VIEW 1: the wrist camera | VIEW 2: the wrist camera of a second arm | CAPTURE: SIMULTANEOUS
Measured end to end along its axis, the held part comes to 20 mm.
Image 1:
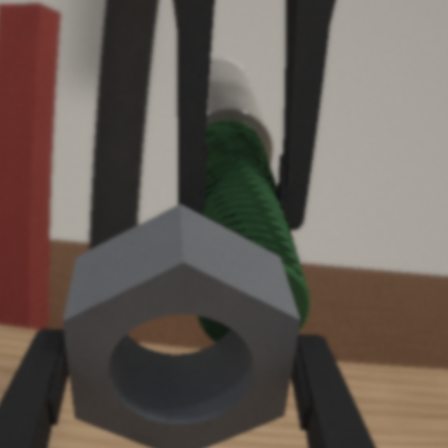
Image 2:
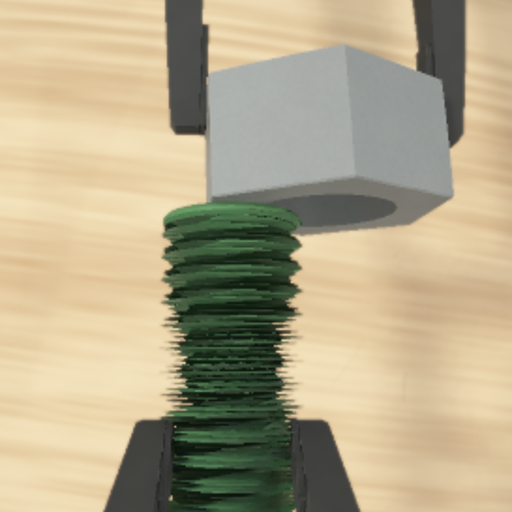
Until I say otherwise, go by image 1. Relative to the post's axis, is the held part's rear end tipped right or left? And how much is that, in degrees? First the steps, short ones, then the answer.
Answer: Leading end at (177, 305)
20 mm back along its center line: (181, 371)
If it were straight, that would be at (177, 371)
The difference has a component of 4.1 px right
At about 5.84 px/mm, that's 4.1 / 5.84 = 0.7 mm
Its rear end leans asin(0.7 / 20) = 2° that way, so its leading end points left
Answer: right, 2°
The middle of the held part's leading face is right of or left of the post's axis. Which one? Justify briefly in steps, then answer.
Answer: Leading end at (177, 305), post at (254, 311)
Gap along the axis ≈ 0.8 mm
Pushed straight on, it lands at (177, 302)
Its miss has a component of 75.7 px left
Scale that way ≈ 5.03 px/mm
Offset = 75.7 / 5.03 = 15.0 mm
Answer: left
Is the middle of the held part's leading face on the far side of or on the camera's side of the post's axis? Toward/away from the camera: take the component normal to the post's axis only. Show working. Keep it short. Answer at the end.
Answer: Image 1: leading end at (177, 305), post at (254, 311)
Image 2: leading end at (323, 212), post at (231, 216)
Let g be the gap along the axis, d the offset away from image 1's camera, and s the offset to the right in image 1
s ≈ -15.1 mm
In image 1 it looks -3.5 mm out along the axis: 0.59 g + 0.8 d + 0.08 s = -3.5
In image 2 it looks 1.0 mm out along the axis: 0.98 g - 0.21 d + 0.04 s = 1.0
Solving: g = 0.9 mm, d = -3.5 mm
Answer: camera's side
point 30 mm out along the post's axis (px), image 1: (270, 417)
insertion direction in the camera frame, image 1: [-0.01, -0.49, 0.87]
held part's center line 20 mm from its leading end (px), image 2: (316, 101)
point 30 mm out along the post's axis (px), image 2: (232, 55)
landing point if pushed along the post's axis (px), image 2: (323, 216)
